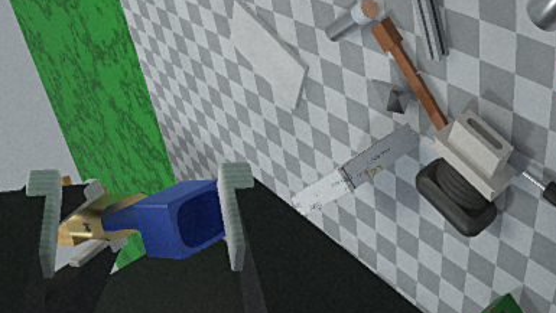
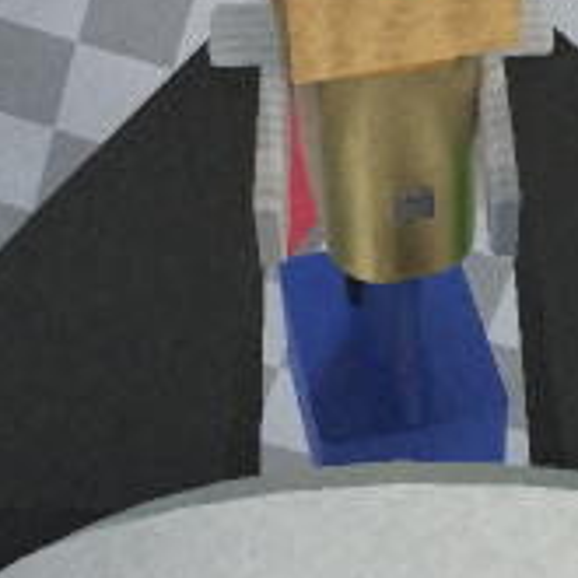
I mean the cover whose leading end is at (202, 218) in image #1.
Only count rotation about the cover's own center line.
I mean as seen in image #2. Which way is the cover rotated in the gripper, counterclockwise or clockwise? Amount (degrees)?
Counterclockwise, 11°

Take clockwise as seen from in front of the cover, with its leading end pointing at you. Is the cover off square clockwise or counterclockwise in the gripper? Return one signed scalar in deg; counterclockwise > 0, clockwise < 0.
-11
